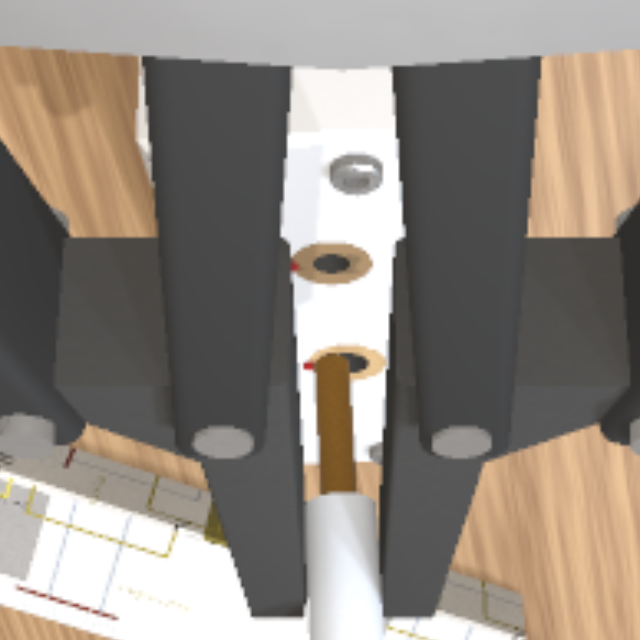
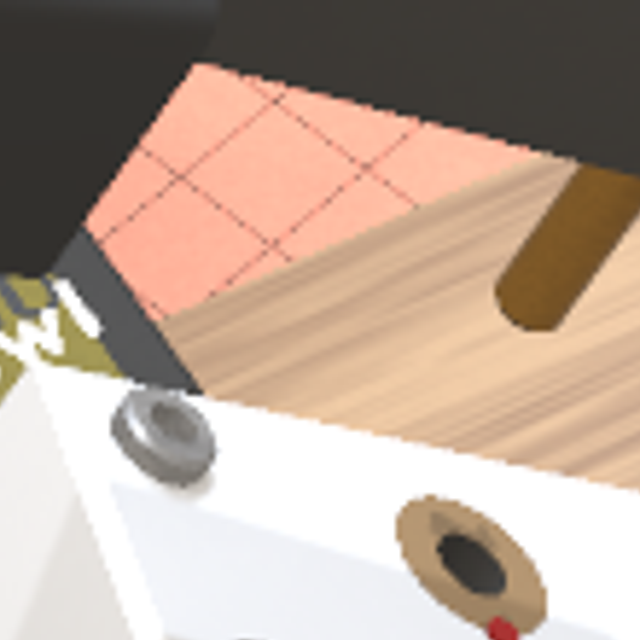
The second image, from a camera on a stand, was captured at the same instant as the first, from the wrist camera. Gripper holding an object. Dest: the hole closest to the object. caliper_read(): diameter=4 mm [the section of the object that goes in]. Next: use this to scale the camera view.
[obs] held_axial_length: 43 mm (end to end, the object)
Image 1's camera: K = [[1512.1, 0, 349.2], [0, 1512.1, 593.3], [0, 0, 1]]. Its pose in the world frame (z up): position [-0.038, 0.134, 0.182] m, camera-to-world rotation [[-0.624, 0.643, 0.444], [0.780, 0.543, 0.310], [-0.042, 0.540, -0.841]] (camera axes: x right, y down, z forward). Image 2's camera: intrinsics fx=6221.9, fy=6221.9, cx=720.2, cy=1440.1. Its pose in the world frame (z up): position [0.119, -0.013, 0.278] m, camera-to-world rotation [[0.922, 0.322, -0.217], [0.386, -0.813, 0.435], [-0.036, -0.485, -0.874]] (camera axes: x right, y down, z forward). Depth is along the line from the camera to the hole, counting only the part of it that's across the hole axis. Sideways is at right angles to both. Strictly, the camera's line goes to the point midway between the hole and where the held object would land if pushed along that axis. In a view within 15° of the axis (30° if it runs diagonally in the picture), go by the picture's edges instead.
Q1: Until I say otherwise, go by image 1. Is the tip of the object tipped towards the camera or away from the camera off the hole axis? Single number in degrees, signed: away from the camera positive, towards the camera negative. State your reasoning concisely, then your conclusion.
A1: If it were straight, the object would be seen about 63° from end-on
It's seen about 61° from end-on
Its rear end leans 63 - 61 = 2° towards the camera, so its tip points away from the camera
So: 2
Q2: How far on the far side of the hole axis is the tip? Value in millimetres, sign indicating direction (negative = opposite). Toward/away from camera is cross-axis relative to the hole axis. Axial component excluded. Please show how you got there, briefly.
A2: Image 1: tip at (331, 359), hole at (331, 263)
Image 2: tip at (520, 313), hole at (471, 565)
Let g be the gap along the axis, d the offset away from image 1's camera, and s the offset to the right in image 1
s ≈ 0.0 mm
In image 1 it looks 10.4 mm out along the axis: 0.86 g + 0.51 d = 10.4
In image 2 it looks -6.3 mm across the axis (right is positive): 0.76 d - 0.65 s = -6.3
Solving: g = 17.0 mm, d = -8.3 mm
So: -8.3
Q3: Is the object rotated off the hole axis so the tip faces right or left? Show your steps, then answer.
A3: Tip at (331, 359)
30 mm back along its center line: (345, 612)
If it were straight, that would be at (331, 614)
The difference has a component of 14.5 px right
At about 9.49 px/mm, that's 14.5 / 9.49 = 1.5 mm
Its rear end leans asin(1.5 / 30) = 3° that way, so its tip points left
So: Left
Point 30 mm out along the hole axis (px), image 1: (331, 494)
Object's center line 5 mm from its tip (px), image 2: (570, 243)
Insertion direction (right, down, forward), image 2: [-0.56, 0.57, 0.60]
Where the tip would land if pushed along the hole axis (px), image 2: (345, 531)
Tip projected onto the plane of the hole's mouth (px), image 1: (331, 225)
